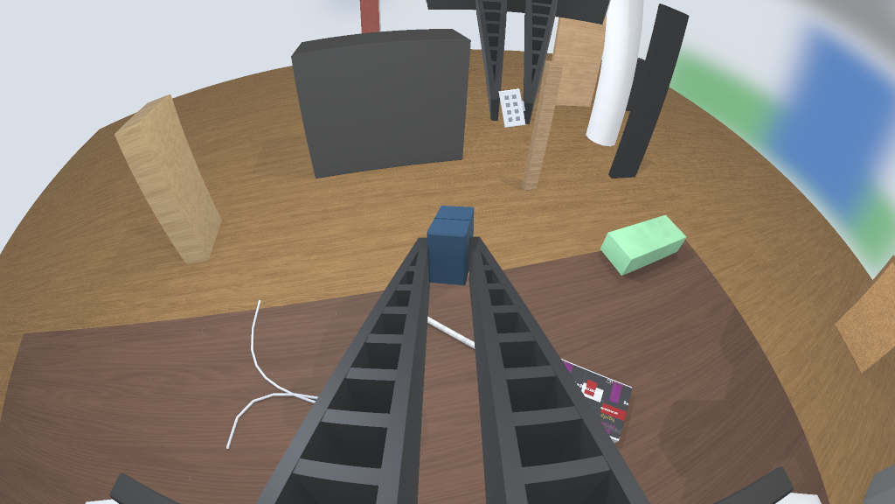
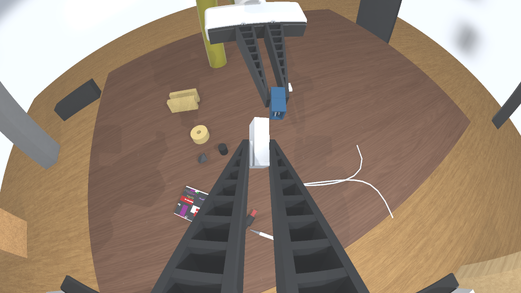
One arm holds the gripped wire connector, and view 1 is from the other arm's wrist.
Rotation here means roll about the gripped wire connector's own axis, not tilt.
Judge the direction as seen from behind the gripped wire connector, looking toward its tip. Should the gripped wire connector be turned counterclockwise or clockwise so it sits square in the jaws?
Counterclockwise
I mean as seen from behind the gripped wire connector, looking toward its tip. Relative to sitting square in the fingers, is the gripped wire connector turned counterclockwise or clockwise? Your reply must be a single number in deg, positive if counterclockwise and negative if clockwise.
-14
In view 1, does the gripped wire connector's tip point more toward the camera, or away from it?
Toward
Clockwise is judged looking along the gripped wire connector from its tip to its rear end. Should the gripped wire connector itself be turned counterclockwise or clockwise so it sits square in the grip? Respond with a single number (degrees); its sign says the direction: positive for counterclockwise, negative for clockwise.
-14
